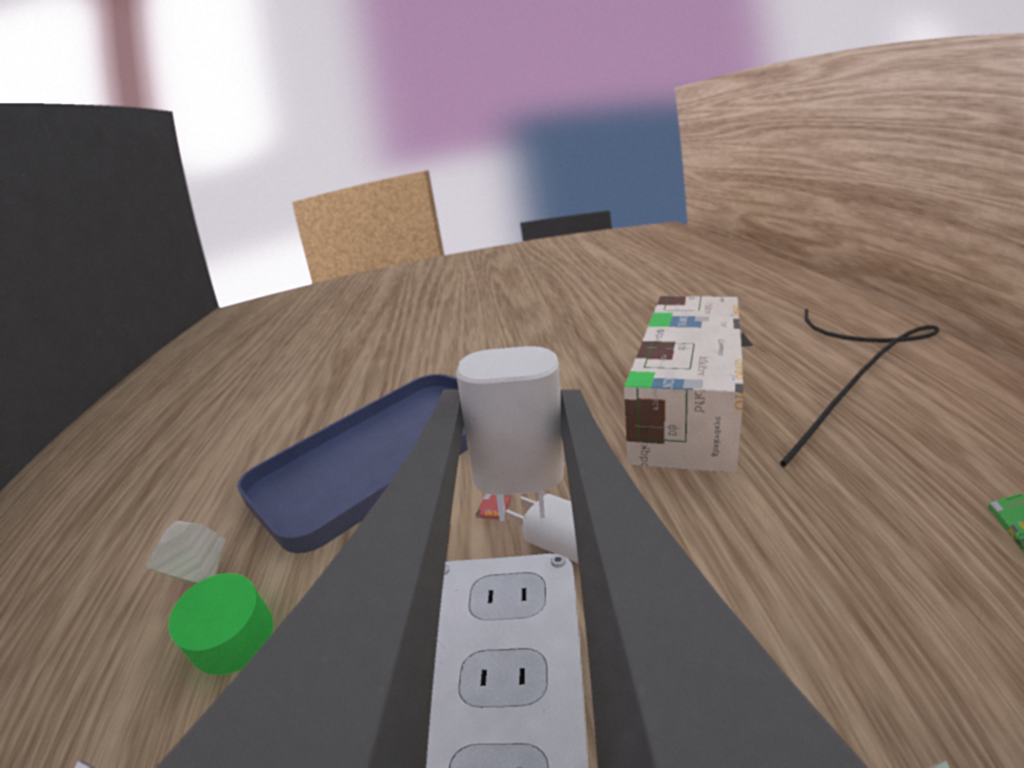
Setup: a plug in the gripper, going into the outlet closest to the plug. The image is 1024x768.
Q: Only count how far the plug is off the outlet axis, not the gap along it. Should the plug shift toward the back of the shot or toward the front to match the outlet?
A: Toward the back

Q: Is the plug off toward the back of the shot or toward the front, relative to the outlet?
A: Toward the front

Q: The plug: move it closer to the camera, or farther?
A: Farther

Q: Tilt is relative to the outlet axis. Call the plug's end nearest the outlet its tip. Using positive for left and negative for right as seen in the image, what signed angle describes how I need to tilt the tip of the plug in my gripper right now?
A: -3°

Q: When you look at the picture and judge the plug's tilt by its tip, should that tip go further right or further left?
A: The tip should go further right.

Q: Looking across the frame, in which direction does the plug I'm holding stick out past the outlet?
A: To the right.
